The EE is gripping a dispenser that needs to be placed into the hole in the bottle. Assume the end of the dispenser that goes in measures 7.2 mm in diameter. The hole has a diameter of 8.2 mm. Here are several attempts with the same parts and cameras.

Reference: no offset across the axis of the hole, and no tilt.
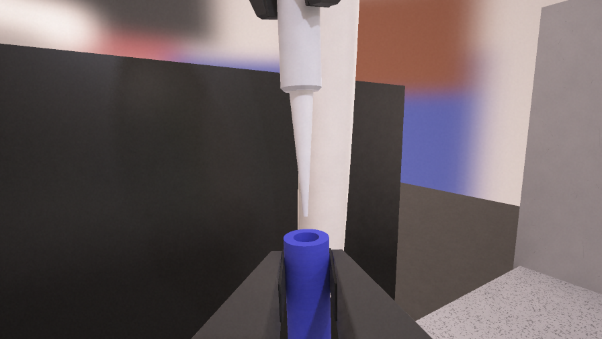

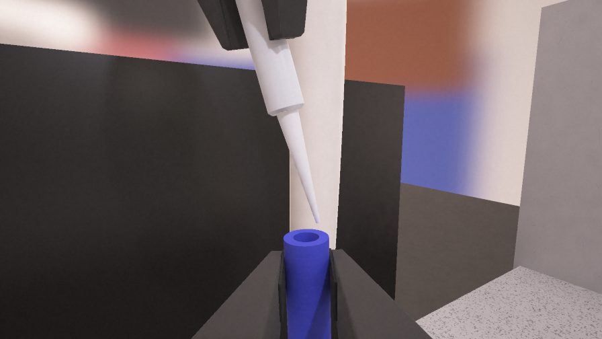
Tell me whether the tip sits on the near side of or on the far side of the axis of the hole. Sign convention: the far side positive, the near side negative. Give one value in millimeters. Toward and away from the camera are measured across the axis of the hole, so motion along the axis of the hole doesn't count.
6.2
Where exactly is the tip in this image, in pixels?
[318, 222]

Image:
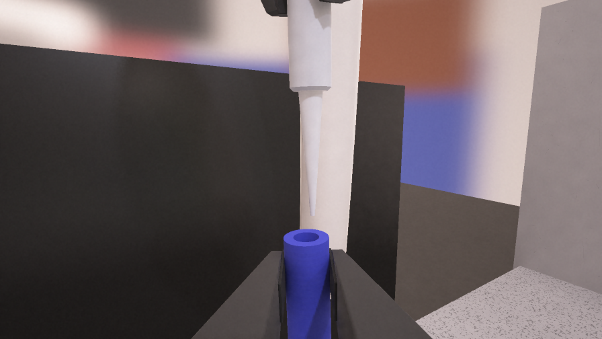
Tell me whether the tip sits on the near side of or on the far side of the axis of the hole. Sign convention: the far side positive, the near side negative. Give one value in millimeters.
0.9
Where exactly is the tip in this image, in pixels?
[312, 215]

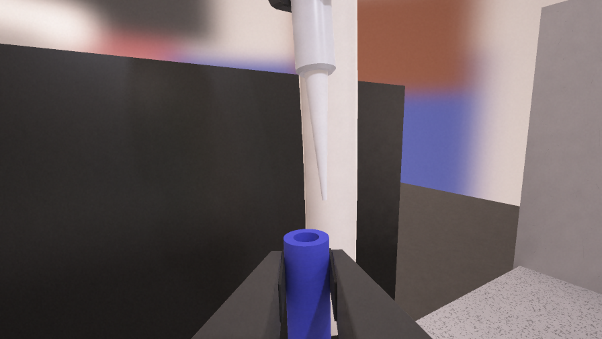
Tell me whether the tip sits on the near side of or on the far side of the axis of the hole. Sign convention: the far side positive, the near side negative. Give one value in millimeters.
-2.5
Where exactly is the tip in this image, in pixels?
[324, 200]

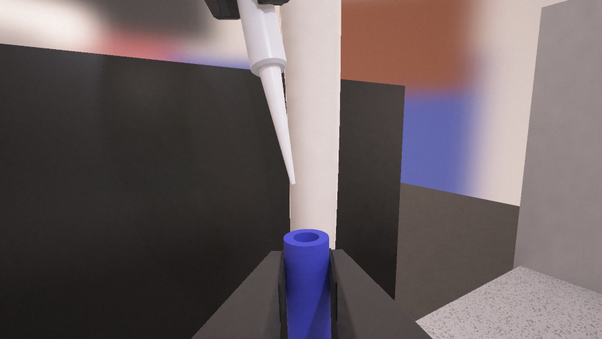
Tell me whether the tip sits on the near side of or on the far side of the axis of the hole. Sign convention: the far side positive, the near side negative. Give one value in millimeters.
1.2
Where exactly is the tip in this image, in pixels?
[293, 184]

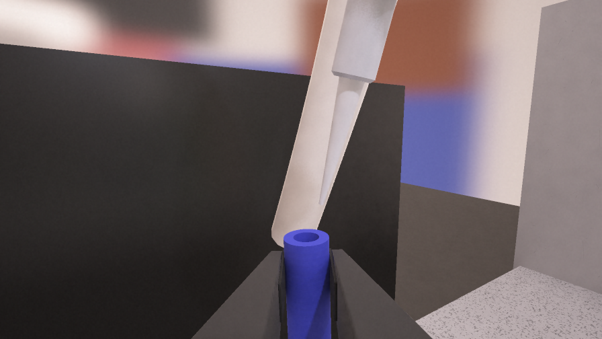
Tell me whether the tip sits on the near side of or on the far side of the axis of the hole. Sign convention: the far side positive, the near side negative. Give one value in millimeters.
0.2
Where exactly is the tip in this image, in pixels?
[321, 204]

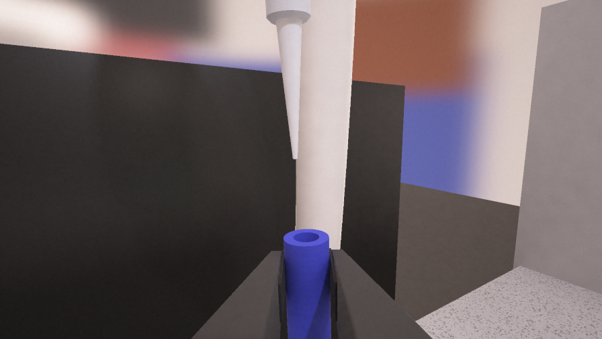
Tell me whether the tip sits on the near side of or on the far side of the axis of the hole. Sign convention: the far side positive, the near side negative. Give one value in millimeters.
-1.4
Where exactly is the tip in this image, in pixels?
[295, 158]

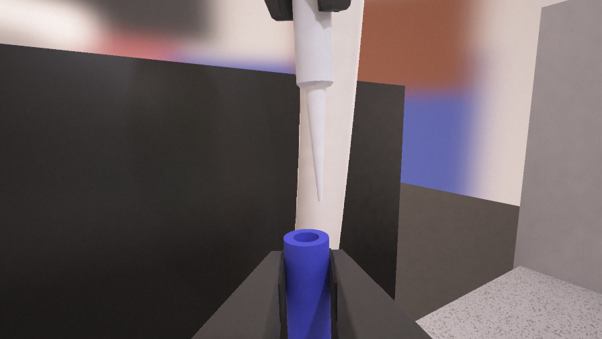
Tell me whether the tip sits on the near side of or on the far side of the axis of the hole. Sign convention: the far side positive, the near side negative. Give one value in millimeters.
9.0
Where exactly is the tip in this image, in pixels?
[320, 201]
